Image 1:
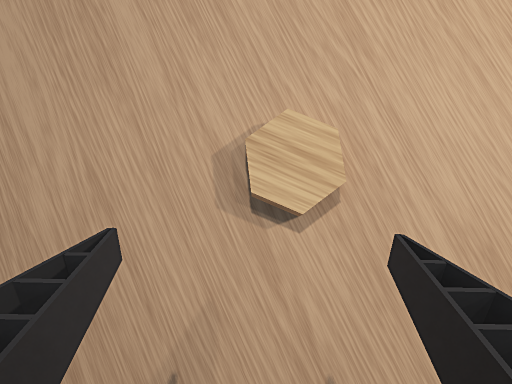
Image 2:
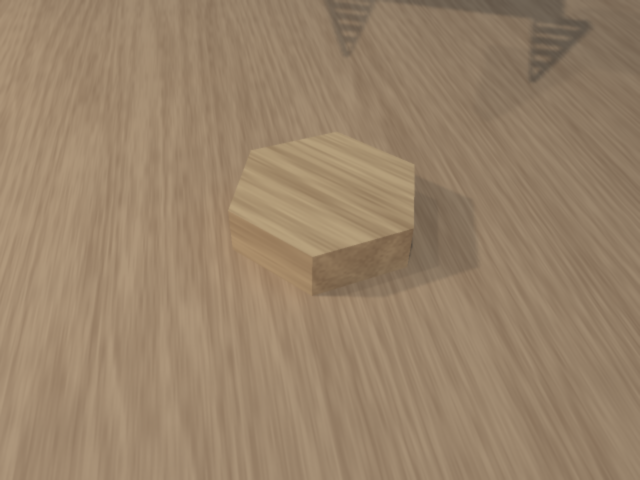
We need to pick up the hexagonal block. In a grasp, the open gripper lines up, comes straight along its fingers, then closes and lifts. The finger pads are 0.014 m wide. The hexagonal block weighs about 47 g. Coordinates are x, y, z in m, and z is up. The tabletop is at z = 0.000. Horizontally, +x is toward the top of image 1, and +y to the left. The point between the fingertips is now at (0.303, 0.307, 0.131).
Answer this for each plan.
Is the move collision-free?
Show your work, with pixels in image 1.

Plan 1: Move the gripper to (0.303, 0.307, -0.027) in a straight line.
Path of the gripper's tip: (255, 247) to (254, 246)
Height above the table: 0.131 m to -0.027 m
After 0.128 m, a finger hits the table at (319, 255).
Answer: No.
